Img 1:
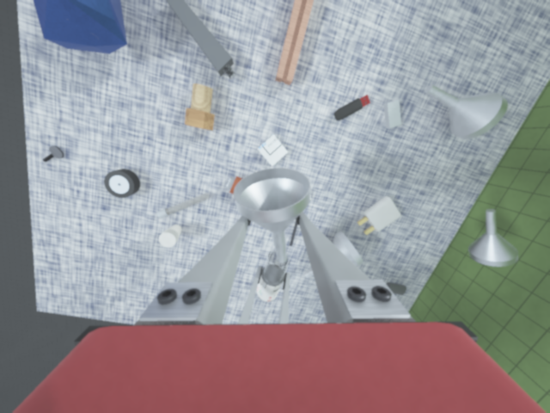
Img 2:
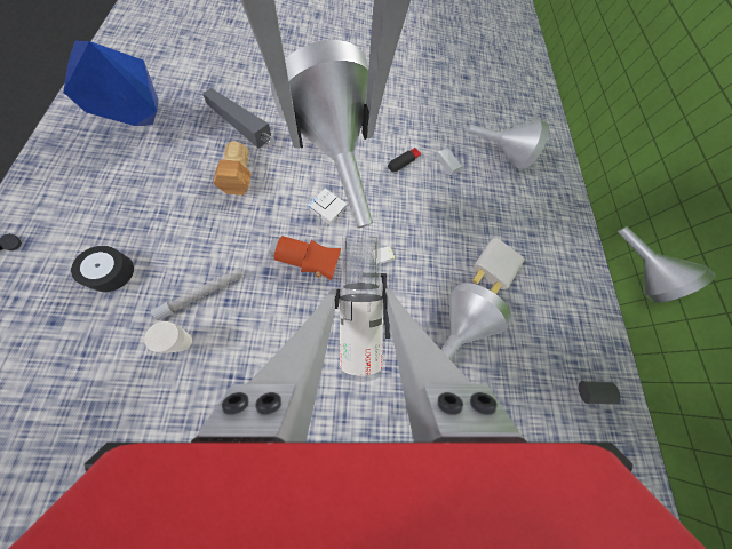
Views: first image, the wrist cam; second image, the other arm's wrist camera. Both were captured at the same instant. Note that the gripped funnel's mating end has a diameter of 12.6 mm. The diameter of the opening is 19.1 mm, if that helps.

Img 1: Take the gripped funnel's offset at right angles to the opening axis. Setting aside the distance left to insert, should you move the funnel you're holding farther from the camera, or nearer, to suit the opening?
Farther
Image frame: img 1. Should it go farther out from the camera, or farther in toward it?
Farther out from the camera, 3 mm.
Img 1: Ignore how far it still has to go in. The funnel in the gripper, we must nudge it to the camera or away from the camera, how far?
Away from the camera, 3 mm.
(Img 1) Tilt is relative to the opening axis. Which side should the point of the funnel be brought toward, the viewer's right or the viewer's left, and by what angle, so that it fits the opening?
The viewer's left, 18°
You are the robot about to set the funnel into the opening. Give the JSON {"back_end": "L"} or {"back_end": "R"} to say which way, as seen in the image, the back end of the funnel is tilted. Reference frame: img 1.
{"back_end": "L"}
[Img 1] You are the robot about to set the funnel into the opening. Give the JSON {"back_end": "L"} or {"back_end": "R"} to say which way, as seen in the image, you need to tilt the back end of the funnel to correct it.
{"back_end": "R"}
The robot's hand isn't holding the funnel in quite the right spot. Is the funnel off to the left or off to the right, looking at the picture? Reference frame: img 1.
It's off to the right.
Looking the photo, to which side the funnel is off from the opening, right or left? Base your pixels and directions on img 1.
Right
